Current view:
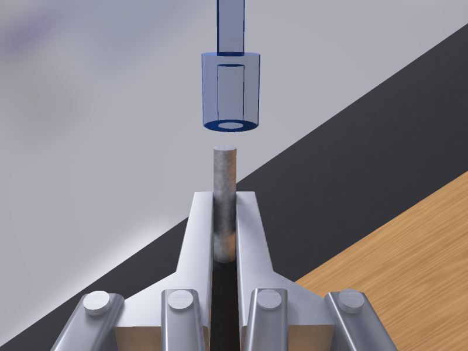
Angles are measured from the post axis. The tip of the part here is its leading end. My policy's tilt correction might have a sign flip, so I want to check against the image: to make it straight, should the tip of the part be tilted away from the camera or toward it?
The tip should be tilted toward the camera.

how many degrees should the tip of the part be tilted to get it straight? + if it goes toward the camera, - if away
+3°

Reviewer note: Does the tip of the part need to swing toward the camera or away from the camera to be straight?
The tip needs to swing 3° toward the camera.

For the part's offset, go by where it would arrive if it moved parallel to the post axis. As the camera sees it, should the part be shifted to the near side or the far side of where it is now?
the far side

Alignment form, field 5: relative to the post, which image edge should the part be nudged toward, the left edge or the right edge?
Left edge

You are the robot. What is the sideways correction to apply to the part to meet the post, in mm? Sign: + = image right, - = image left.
-1.4 mm

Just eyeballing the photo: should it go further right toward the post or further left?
It should go further left.
